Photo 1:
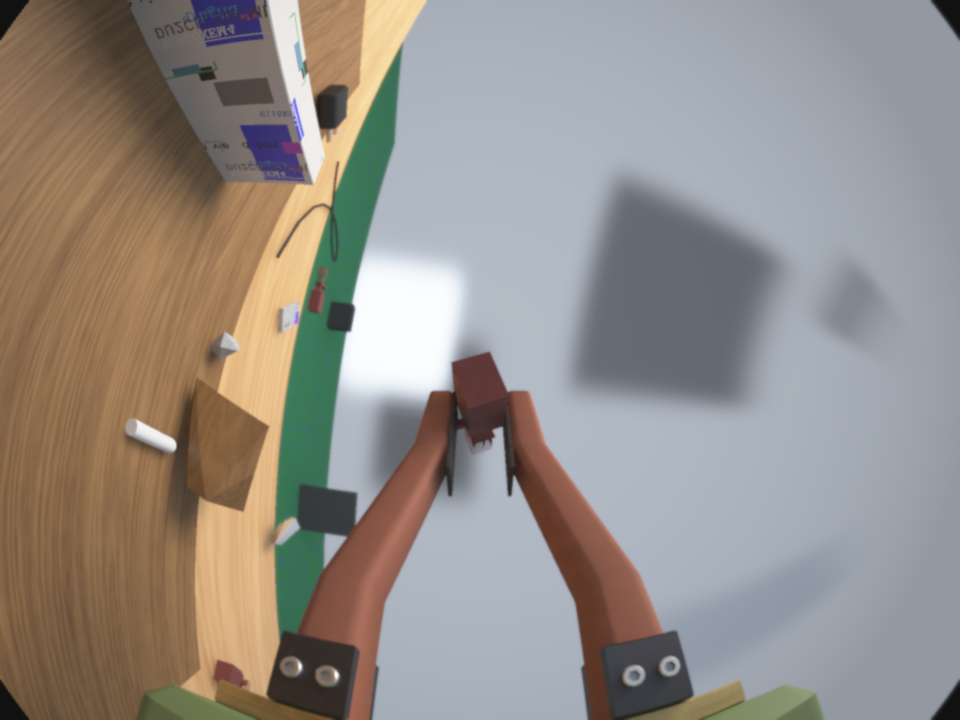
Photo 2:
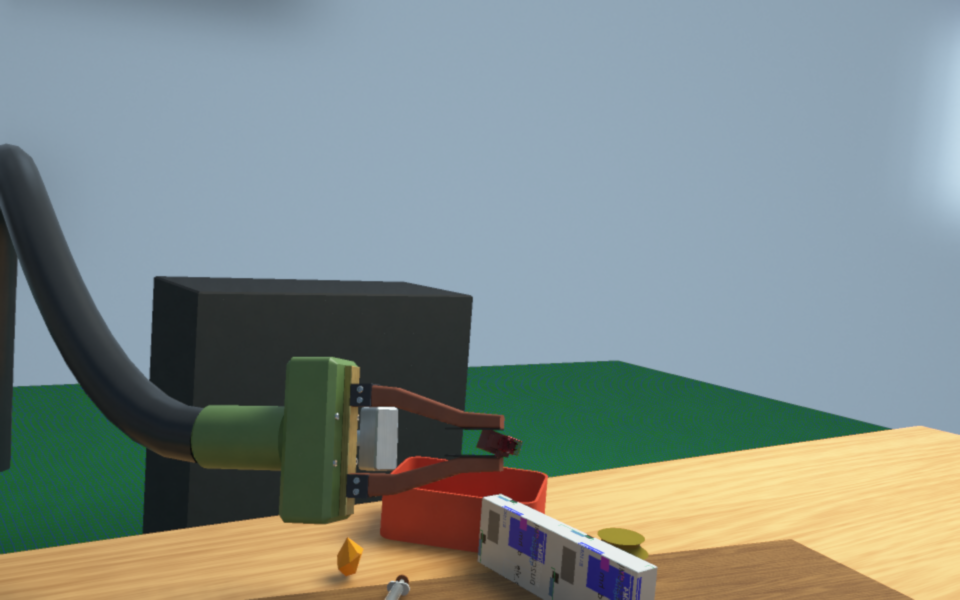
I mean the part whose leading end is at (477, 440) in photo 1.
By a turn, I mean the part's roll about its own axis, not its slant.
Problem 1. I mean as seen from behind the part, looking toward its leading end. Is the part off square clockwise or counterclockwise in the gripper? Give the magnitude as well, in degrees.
19.3° counterclockwise
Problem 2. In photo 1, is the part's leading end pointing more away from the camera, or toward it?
away
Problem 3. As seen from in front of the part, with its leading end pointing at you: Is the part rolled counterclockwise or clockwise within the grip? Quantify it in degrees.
19.3° clockwise
